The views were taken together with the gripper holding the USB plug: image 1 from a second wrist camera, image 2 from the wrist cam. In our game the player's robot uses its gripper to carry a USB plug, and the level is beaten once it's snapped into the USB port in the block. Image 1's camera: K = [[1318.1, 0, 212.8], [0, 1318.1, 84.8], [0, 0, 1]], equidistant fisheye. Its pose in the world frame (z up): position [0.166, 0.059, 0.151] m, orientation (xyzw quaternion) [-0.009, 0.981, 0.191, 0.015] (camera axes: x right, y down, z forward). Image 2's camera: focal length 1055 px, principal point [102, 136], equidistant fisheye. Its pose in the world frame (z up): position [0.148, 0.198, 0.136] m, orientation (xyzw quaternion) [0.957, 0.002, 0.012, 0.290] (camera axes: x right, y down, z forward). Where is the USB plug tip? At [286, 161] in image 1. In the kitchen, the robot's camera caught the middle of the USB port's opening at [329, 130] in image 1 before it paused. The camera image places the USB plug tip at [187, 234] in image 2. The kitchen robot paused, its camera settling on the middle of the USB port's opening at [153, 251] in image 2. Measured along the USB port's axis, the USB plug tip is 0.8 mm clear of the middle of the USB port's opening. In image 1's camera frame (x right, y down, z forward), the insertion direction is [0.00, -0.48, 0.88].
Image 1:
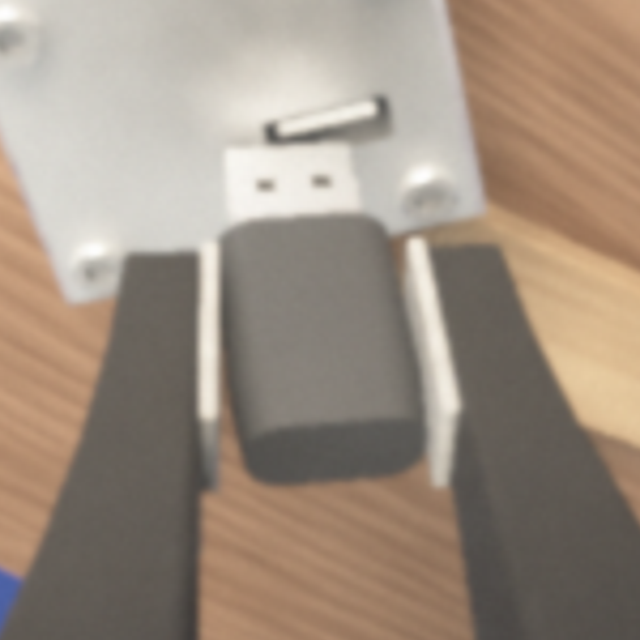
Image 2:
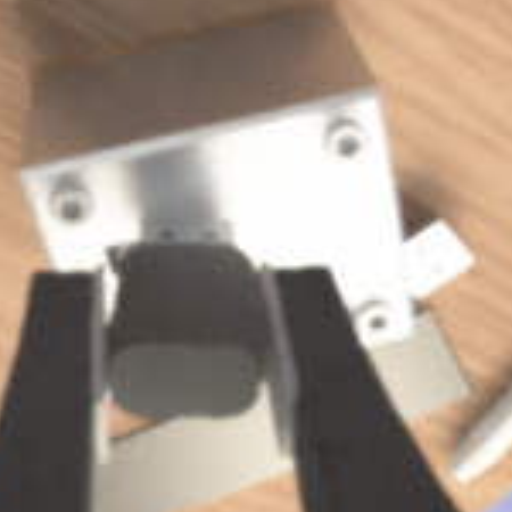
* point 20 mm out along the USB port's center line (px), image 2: [159, 348]
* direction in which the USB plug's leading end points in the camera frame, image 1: [-0.07, -0.61, 0.79]
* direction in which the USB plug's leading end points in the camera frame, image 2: [0.08, -0.31, 0.95]

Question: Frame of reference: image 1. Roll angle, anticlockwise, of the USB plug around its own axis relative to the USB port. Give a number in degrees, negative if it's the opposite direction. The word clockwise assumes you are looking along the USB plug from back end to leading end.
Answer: -14

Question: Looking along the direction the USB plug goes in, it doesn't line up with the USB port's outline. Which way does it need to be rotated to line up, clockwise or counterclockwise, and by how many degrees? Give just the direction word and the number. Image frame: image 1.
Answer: counterclockwise 14
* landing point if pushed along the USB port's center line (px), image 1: [285, 157]

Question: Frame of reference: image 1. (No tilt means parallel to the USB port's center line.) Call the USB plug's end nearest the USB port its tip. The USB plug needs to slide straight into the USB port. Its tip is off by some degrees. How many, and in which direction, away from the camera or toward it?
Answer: 9 degrees, toward the camera.

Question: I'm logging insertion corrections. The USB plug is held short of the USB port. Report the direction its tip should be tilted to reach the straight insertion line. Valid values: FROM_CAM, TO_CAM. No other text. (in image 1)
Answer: FROM_CAM
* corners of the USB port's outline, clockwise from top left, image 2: [101, 246], [197, 224], [205, 256], [111, 277]

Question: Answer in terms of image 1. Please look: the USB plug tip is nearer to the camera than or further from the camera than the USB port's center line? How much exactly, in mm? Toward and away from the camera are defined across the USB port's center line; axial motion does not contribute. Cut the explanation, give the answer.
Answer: further, 3 mm

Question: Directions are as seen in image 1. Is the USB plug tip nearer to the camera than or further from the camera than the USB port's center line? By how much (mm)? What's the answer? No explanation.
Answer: further, 3 mm
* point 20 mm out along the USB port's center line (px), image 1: [346, 250]
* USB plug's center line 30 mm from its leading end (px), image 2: [185, 353]

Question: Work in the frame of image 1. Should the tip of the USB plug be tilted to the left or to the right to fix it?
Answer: The tip should be tilted to the right.
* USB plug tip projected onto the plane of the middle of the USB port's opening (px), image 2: [187, 230]
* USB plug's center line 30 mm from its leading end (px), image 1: [327, 399]
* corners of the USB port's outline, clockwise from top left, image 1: [260, 123], [386, 93], [396, 136], [273, 165]

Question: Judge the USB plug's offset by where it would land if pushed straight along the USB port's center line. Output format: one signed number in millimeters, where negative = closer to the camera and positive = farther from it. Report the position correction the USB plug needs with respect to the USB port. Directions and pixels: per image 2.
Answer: 3

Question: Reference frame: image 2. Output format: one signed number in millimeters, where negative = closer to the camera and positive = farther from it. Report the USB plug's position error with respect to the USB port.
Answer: -3
